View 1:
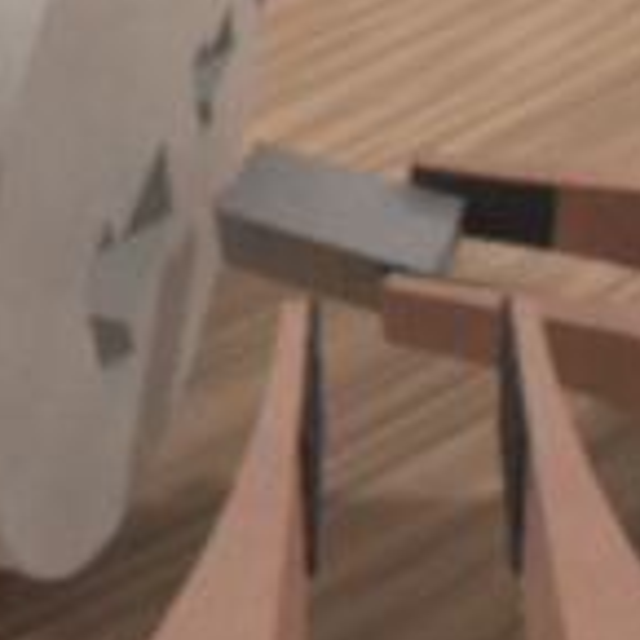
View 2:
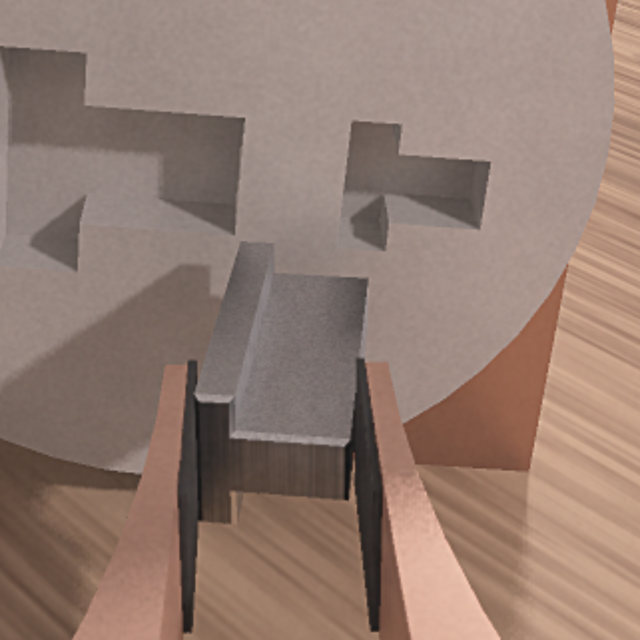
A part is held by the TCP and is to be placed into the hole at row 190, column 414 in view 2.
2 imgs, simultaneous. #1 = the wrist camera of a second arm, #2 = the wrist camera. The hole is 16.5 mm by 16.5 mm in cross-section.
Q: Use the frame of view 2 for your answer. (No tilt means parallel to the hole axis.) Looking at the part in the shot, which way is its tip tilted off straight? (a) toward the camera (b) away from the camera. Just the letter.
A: b
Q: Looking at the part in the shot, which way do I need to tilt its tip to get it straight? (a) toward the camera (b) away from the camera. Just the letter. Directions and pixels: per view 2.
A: a
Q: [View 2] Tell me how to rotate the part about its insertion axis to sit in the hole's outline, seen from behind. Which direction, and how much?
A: Clockwise, 5 degrees
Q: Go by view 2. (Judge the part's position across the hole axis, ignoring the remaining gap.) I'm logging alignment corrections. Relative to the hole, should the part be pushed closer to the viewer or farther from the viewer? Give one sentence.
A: It should be pushed closer to the viewer.
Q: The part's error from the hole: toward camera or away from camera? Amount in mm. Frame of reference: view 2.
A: Away from camera, 9 mm.
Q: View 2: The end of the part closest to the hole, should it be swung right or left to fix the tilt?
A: It should be swung left.
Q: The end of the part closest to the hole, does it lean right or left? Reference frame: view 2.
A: It leans right.
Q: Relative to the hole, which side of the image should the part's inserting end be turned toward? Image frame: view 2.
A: Left
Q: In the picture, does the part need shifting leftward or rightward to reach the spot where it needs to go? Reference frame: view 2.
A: It needs shifting rightward.
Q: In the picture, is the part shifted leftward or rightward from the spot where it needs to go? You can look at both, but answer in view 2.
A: It's shifted leftward.
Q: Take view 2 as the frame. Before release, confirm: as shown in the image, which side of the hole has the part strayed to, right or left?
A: Left
